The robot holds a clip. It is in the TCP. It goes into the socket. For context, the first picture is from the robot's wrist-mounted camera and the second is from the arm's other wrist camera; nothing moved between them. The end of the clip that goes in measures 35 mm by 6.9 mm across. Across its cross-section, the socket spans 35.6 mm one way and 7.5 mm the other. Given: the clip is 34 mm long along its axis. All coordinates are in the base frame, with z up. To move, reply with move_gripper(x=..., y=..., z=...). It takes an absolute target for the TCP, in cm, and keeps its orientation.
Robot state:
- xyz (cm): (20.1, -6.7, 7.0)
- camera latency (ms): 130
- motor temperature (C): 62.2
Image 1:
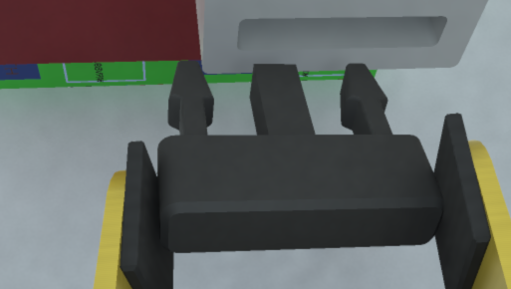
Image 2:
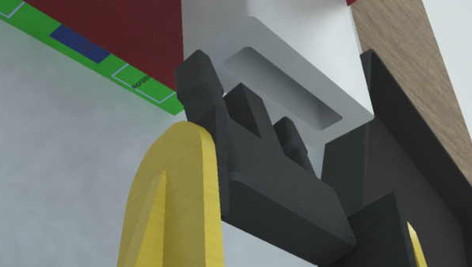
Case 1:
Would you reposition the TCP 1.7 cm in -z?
move_gripper(x=20.1, y=-6.7, z=5.3)
